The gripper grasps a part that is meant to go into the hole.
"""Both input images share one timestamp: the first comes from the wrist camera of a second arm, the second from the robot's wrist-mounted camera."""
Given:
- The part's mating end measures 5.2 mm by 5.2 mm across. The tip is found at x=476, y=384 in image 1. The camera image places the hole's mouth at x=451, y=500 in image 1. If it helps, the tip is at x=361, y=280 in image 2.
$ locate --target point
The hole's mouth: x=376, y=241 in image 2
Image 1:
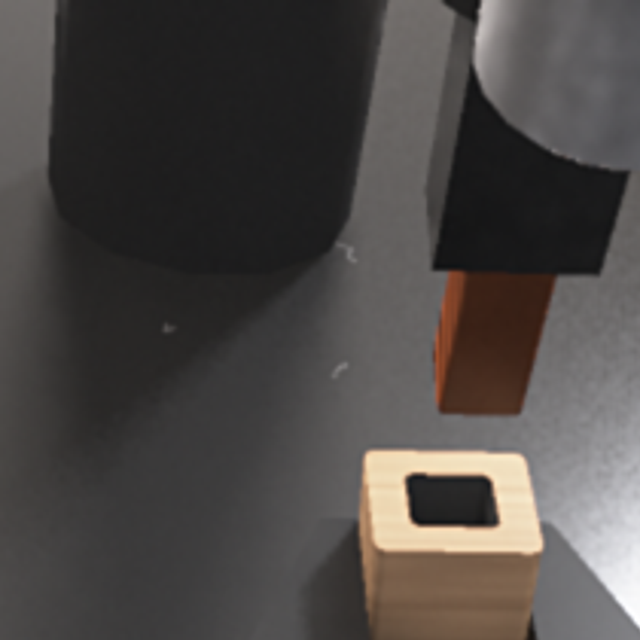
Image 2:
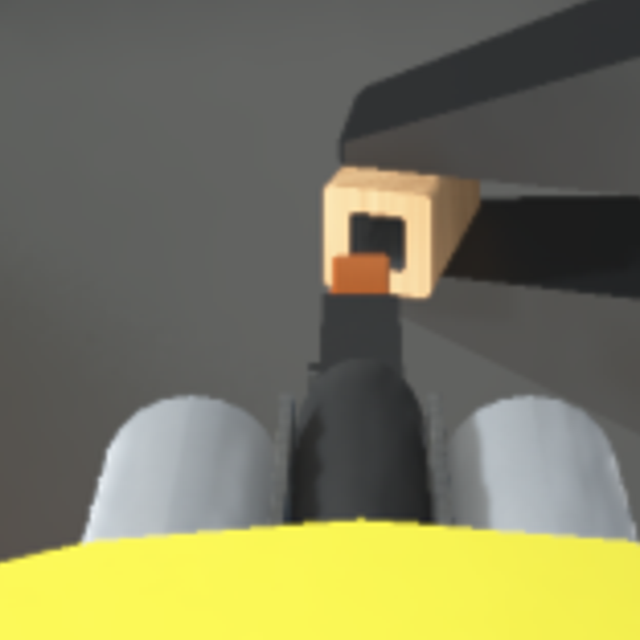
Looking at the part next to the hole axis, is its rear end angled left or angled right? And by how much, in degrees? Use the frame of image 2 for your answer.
Right, 16°

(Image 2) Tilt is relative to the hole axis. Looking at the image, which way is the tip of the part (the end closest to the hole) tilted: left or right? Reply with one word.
left

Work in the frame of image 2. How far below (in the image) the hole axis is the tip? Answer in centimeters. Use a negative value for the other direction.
-0.03
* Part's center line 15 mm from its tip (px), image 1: x=518, y=201
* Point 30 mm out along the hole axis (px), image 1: x=512, y=55
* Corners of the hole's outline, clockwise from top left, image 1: x=403, y=472, x=491, y=474, x=502, y=528, x=410, y=526
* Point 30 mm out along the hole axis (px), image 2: x=279, y=386
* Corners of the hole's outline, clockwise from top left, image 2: x=347, y=210, x=406, y=217, x=406, y=273, x=347, y=266
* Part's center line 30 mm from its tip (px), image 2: x=361, y=448
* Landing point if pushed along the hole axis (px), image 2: x=387, y=239
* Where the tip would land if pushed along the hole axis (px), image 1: x=458, y=510

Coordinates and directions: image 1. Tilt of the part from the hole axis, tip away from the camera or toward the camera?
Away
